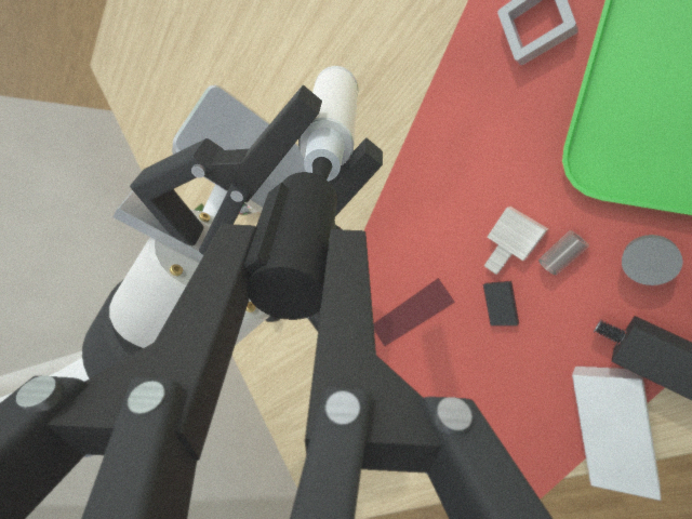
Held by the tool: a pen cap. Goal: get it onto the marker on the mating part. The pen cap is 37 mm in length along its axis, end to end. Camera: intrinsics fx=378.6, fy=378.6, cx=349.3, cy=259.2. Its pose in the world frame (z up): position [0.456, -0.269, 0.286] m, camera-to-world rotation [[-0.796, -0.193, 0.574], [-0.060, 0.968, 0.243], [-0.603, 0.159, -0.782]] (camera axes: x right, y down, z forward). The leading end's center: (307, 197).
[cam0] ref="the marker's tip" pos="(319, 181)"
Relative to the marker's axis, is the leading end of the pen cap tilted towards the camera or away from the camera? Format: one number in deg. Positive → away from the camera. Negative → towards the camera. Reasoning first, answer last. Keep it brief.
If it were straight, the pen cap would be seen about 35° from end-on
It's seen about 35° from end-on
Its tail end leans 35 - 35 = 0°
=> 0
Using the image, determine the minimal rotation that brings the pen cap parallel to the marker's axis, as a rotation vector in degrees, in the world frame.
[0, 0, 0]
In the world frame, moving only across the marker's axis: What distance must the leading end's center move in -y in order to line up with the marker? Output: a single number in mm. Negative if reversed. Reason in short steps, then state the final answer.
Move right ≈ 2.4 mm, along [-0.74, 0.16, -0.66]
Move away from the camera ≈ 0.3 mm, along [0.43, 0.86, -0.27]
y: 2.4 × 0.16 + 0.3 × 0.86 = 0.6 mm
=> -0.6
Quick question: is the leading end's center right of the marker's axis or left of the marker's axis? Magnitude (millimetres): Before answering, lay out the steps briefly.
Leading end at (307, 197), marker at (319, 181)
Gap along the axis ≈ 10.1 mm
Pushed straight on, it lands at (311, 178)
Its miss has a component of 7.9 px left
Scale that way ≈ 3.34 px/mm
Offset = 7.9 / 3.34 = 2.4 mm
=> 2.4 mm left
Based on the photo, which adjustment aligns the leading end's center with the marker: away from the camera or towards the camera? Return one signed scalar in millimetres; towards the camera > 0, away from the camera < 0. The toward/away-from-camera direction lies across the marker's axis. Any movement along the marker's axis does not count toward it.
-0.3
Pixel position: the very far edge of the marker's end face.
(318, 186)
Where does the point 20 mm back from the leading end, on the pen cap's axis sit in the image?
(297, 244)
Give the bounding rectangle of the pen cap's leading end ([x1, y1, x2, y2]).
[278, 171, 337, 221]
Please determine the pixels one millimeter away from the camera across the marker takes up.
2.9
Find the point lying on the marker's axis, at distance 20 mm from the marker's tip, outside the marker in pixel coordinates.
(311, 221)
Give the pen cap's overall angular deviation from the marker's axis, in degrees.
0
